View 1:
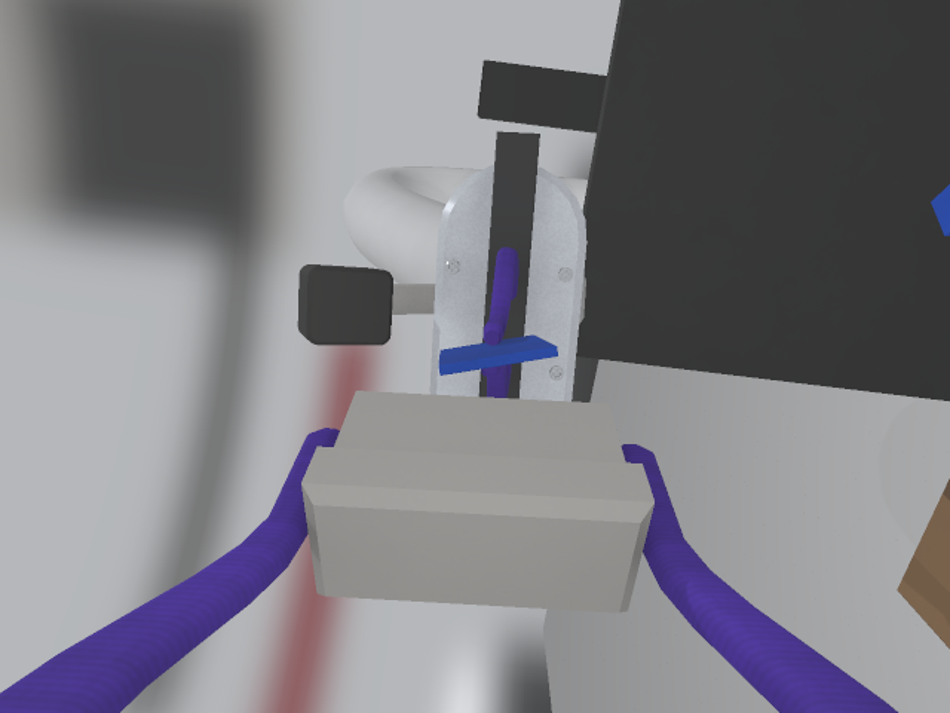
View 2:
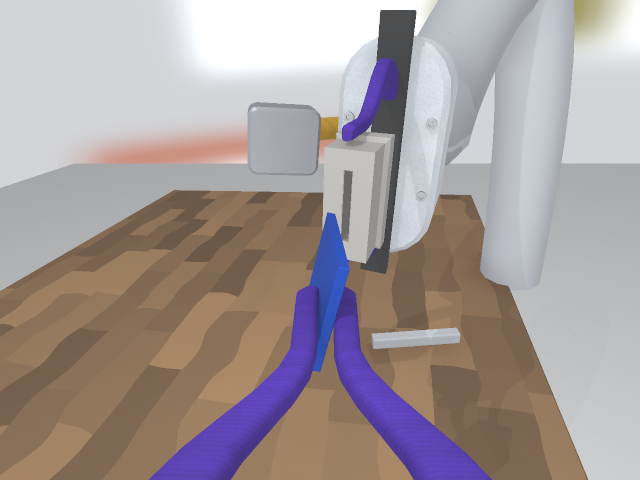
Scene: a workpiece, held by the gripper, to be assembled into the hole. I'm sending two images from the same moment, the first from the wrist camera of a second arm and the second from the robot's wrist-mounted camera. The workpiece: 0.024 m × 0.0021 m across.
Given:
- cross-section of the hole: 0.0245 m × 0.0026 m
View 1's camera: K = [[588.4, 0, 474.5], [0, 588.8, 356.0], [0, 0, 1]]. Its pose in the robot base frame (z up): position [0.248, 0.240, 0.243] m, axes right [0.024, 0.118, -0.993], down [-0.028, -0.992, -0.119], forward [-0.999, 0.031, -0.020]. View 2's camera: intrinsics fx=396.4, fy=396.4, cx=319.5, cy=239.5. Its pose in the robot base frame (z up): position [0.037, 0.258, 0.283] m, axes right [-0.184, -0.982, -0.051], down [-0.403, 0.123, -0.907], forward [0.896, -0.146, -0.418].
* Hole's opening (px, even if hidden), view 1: [479, 439]
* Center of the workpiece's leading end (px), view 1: [498, 361]
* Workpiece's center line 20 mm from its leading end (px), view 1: [491, 351]
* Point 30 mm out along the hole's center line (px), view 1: [484, 348]
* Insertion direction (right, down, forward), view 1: [-0.04, 0.49, -0.87]
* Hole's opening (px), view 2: [346, 207]
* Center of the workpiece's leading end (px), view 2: [320, 254]
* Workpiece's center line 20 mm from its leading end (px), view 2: [325, 291]
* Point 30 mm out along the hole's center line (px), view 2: [312, 246]
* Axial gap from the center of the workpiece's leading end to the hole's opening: 28.0 mm
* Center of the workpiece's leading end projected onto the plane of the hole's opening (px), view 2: [350, 217]
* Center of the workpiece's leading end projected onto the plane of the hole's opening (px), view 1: [498, 449]
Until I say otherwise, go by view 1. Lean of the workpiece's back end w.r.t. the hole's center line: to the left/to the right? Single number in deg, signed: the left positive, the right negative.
4
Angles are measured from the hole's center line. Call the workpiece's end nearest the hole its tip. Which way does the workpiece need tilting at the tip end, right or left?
Left
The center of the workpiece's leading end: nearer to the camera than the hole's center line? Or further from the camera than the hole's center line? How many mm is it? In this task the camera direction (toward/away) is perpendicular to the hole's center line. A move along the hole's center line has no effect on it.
1.7 mm further
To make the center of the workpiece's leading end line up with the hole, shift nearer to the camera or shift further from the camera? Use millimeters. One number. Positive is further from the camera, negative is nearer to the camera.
-1.7
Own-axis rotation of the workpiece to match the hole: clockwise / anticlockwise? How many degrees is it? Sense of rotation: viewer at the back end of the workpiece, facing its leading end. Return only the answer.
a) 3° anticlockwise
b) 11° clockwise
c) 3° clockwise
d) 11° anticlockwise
d
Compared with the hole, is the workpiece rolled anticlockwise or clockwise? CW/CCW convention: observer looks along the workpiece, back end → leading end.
Clockwise
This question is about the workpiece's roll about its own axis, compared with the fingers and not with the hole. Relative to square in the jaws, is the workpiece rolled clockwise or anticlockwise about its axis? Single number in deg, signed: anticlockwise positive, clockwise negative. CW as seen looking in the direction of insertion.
-13
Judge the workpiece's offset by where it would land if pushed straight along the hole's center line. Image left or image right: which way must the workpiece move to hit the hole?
Image left
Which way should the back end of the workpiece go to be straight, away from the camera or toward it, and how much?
Toward the camera, 23 degrees.
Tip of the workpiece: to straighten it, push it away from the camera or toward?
Away
